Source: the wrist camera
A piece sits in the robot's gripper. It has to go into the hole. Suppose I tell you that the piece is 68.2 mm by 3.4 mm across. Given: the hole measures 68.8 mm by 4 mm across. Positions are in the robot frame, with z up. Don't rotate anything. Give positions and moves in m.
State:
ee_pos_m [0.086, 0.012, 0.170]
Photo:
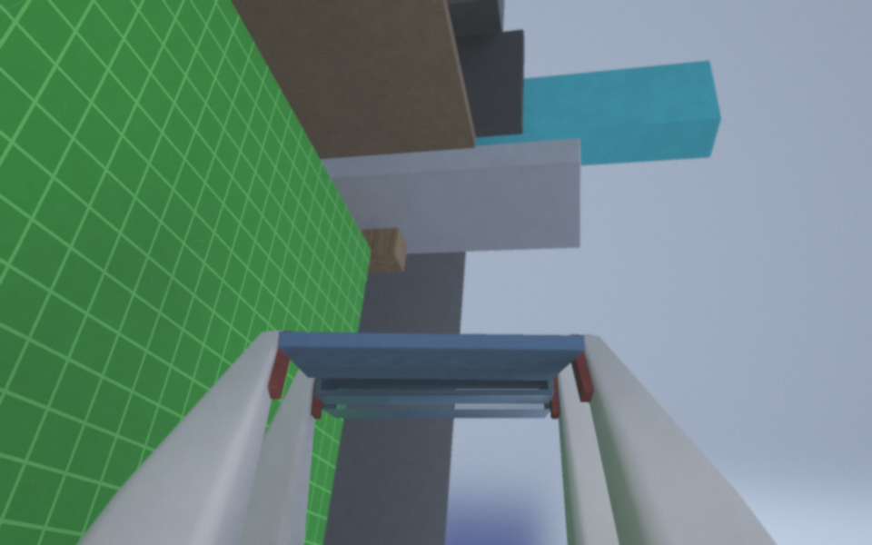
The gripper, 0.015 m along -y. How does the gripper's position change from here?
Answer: [0.000, -0.015, 0.000]
